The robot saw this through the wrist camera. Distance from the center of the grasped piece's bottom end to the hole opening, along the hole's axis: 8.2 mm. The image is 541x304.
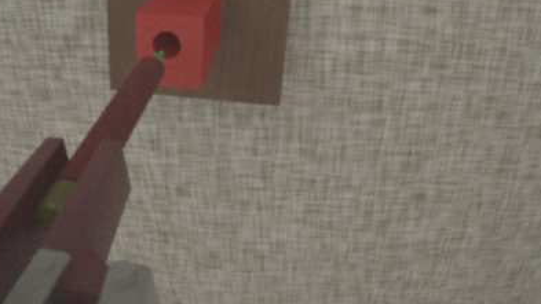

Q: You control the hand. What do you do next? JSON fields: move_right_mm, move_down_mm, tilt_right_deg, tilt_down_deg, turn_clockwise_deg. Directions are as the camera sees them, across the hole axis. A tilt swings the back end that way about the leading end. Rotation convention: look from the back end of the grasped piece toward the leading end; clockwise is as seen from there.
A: {"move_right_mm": 0.0, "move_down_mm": -0.1, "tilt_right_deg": 0, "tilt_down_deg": 0, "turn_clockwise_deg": 0}
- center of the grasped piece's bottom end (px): (162, 52)
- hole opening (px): (166, 45)
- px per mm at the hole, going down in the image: 2.1
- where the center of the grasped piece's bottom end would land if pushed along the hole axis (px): (166, 45)
